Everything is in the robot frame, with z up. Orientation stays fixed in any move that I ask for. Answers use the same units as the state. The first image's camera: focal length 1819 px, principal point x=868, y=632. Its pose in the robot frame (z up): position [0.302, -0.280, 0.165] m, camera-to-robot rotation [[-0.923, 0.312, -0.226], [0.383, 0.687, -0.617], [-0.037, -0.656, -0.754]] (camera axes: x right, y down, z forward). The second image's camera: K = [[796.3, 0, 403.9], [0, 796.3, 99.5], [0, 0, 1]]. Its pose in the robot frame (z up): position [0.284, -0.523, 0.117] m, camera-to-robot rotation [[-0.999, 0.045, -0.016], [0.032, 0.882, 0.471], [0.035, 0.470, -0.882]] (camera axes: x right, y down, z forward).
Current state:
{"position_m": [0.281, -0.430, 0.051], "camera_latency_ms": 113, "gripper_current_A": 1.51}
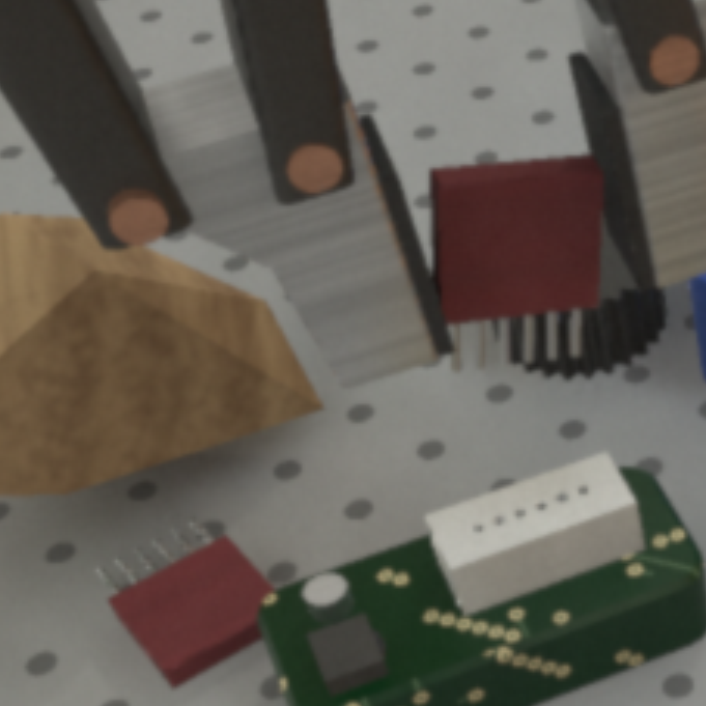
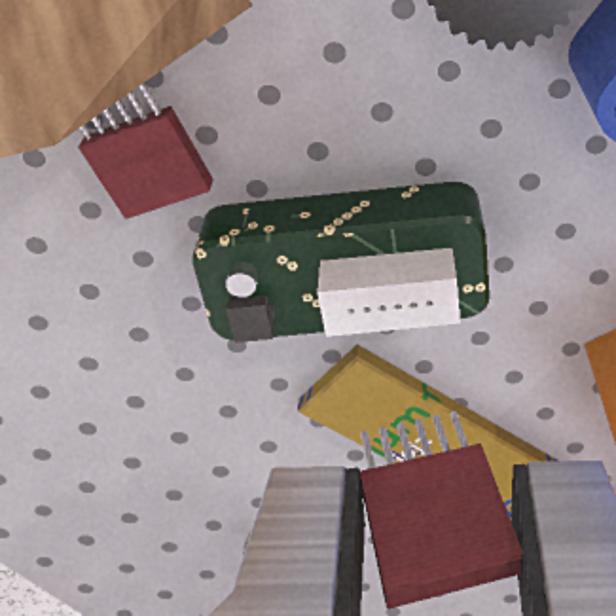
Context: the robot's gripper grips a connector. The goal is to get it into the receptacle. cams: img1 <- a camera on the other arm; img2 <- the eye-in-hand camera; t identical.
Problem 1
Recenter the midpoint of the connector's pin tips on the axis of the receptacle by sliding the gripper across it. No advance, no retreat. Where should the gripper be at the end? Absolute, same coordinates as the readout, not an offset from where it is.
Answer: [0.283, -0.431, 0.051]
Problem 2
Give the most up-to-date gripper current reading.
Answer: 1.51 A
